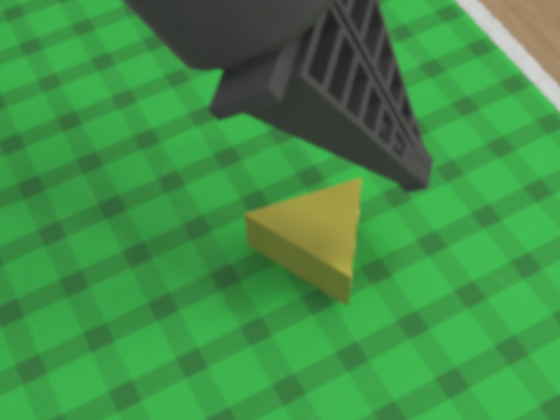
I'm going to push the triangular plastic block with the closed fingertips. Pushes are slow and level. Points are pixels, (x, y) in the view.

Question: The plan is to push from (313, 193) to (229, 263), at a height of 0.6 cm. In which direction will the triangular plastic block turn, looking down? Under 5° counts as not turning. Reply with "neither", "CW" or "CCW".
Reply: CCW
